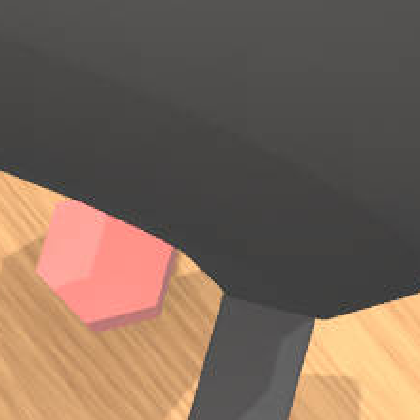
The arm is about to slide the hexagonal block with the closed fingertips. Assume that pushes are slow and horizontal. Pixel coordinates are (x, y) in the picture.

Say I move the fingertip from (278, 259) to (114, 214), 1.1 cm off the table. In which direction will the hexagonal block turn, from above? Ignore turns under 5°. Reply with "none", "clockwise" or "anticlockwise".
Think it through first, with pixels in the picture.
In the picture, it goes mostly left.
The center of mass is at (109, 261).
The push's line passes above the center of mass.
Pushing left, above the center of mass, turns it counterclockwise.
Answer: anticlockwise
